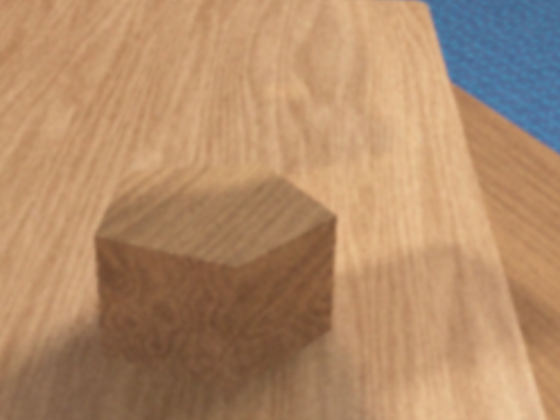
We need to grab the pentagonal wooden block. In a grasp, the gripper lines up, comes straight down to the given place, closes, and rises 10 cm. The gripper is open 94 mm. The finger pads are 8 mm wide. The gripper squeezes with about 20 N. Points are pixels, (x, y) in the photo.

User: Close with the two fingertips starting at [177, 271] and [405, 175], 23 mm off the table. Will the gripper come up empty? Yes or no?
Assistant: Yes
